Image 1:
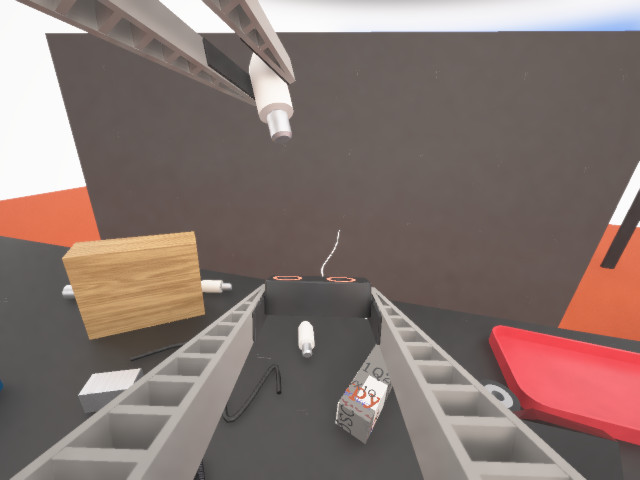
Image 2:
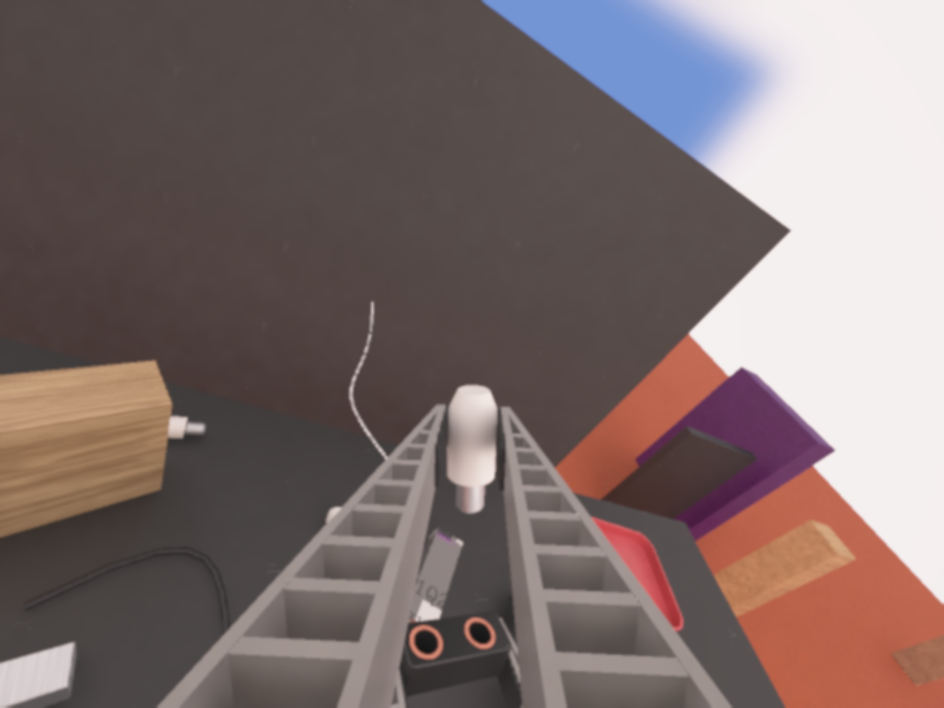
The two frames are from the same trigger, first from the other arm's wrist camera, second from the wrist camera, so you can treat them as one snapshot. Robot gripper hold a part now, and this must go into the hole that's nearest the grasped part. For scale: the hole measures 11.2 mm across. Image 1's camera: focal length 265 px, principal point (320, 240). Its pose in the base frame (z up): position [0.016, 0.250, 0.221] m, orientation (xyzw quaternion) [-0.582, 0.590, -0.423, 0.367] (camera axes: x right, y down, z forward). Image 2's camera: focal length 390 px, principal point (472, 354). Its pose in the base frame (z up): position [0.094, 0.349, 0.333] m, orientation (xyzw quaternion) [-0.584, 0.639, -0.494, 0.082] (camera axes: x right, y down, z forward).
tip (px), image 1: (282, 139)
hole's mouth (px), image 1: (287, 277)
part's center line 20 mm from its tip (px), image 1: (273, 103)
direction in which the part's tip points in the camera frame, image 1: [0.23, 0.96, -0.12]
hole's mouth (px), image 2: (426, 641)
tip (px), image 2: (469, 507)
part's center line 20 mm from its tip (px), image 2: (471, 458)
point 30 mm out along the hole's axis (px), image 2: (448, 584)
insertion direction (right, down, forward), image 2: [-0.32, 0.92, 0.21]
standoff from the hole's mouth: 68.0 mm
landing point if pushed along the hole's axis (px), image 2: (417, 645)
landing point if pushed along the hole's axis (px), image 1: (278, 278)
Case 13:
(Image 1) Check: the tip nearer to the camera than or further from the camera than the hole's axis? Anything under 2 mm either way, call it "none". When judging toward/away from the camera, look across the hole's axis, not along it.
none
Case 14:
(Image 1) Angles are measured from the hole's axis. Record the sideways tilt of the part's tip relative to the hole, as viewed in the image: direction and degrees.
Right, 14°
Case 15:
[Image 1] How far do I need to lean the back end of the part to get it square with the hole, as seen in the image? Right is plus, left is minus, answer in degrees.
14°
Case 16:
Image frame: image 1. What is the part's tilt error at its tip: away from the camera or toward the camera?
The tip is off by 9° toward the camera.
